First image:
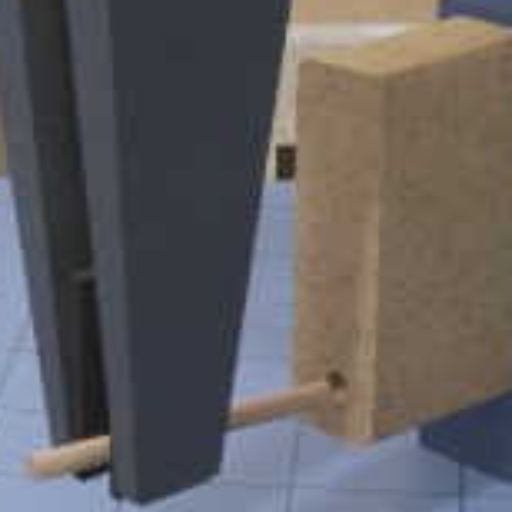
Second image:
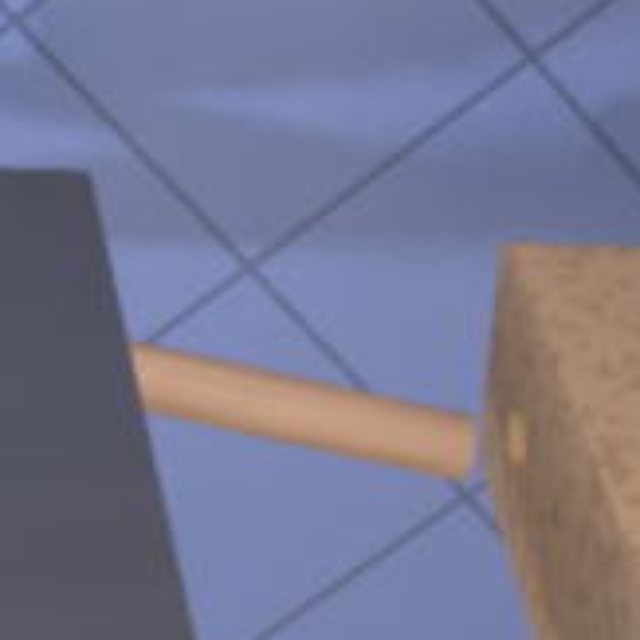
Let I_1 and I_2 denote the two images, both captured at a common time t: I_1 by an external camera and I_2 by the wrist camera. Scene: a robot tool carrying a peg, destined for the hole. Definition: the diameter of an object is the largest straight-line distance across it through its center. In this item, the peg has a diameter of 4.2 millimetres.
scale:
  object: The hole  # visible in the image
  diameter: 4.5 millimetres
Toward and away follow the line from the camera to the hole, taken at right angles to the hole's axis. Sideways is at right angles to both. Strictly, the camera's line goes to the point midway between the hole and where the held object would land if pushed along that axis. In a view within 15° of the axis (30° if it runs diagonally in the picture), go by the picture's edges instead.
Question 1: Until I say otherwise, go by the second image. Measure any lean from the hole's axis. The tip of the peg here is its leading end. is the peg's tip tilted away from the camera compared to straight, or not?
yes
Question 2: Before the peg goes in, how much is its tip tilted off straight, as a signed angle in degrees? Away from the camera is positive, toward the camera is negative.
+6°
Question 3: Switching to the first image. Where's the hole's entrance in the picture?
(336, 385)
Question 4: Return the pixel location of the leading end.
(325, 394)
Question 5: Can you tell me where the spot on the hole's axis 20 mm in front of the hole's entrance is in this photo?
(243, 419)
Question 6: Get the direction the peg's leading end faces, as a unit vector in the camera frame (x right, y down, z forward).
[0.92, -0.23, 0.33]
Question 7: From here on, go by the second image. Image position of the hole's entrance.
(516, 441)
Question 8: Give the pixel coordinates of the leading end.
(464, 447)
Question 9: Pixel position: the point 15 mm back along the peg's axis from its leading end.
(242, 398)
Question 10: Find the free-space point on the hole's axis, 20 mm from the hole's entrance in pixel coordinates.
(209, 430)
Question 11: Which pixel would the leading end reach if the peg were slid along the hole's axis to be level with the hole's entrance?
(514, 449)
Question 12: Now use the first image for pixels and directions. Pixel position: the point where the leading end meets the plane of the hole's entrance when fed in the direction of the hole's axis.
(340, 388)
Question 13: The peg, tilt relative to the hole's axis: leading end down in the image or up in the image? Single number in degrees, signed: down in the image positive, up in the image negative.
5
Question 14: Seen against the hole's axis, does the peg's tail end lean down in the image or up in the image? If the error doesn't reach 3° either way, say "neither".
Up
